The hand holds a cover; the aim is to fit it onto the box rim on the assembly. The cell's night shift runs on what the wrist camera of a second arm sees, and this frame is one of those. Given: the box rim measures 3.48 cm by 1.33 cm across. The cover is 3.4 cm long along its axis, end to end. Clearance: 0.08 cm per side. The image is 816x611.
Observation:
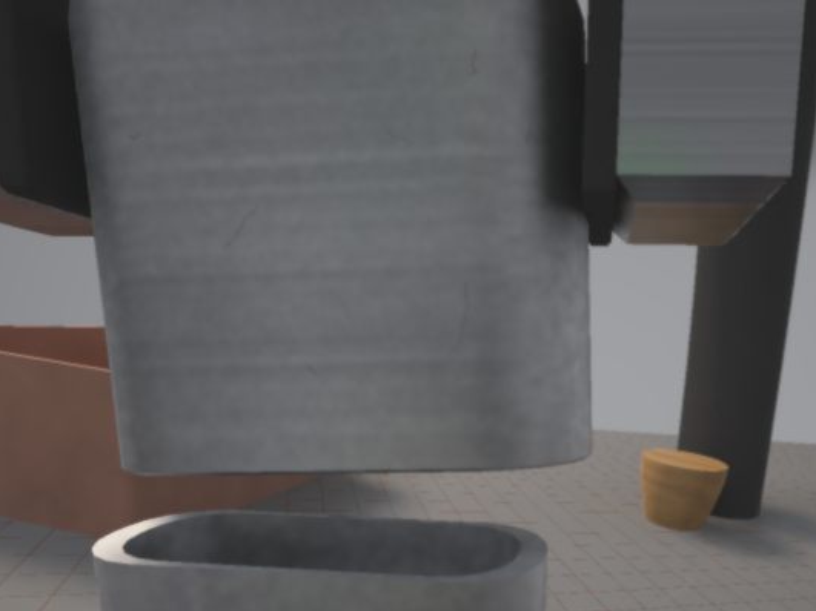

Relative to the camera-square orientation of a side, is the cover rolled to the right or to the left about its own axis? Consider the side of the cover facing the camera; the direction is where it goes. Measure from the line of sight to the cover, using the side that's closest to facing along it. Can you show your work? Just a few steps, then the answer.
Across its leading end, its midline runs from (154, 462) to (591, 455)
Square to the camera, that would run from (104, 474) to (578, 446)
So it's rolled about 22° to the left
Answer: left
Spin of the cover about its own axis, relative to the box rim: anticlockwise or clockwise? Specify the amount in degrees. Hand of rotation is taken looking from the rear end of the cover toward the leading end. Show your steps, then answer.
Across its leading end, its midline runs from (154, 462) to (591, 455)
Matched to the box rim, that would run from (155, 462) to (591, 455)
So it's rolled about 0°
Answer: 0°
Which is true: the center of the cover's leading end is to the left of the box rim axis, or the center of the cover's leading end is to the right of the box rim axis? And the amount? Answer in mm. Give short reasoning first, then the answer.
Leading end at (367, 458), box rim at (328, 540)
Gap along the axis ≈ 5.1 mm
Pushed straight on, it lands at (369, 513)
Its miss has a component of 41.6 px to the right
Scale that way ≈ 12.35 px/mm
Offset = 41.6 / 12.35 = 3.4 mm
Answer: 3.4 mm right
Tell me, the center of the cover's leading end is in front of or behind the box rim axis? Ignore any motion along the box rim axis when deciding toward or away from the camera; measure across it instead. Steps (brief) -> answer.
Leading end at (367, 458), box rim at (328, 540)
Gap along the axis ≈ 5.1 mm
Pushed straight on, it lands at (369, 513)
Its miss has a component of 24.5 px away from the viewer
Scale that way ≈ 3.56 px/mm
Offset = 24.5 / 3.56 = 6.9 mm
Answer: behind
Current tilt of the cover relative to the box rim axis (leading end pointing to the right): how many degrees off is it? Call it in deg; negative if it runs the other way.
+2
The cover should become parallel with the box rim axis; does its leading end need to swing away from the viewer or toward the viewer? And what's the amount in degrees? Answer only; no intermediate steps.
5° away
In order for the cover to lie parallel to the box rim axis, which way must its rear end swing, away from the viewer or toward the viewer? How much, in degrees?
5° toward
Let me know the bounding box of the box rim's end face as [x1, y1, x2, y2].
[93, 509, 546, 582]
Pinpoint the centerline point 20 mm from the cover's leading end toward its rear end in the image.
(351, 227)
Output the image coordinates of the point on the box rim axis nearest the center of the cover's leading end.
(325, 478)
